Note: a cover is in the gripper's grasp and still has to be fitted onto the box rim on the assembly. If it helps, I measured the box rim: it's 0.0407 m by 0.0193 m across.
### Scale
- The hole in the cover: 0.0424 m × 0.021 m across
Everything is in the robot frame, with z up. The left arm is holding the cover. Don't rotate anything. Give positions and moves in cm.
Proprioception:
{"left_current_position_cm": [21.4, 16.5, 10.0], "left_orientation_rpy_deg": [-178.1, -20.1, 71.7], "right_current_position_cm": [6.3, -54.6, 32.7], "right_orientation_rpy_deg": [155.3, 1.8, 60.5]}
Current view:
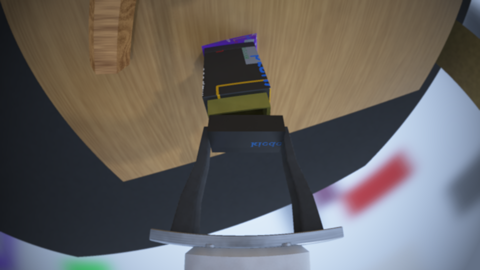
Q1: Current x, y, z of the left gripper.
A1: [21.4, 16.5, 10.0]
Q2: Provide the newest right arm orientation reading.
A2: [155.3, 1.8, 60.5]
